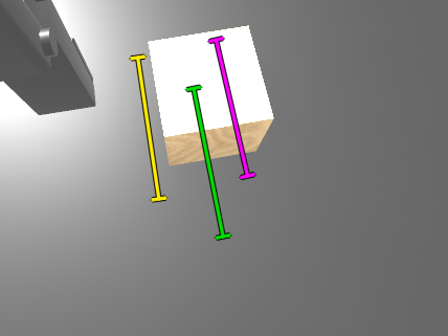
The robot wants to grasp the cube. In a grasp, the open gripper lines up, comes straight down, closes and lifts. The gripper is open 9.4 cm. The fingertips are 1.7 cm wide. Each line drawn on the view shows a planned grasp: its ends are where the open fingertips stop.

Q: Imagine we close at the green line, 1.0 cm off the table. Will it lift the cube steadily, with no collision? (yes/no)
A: no
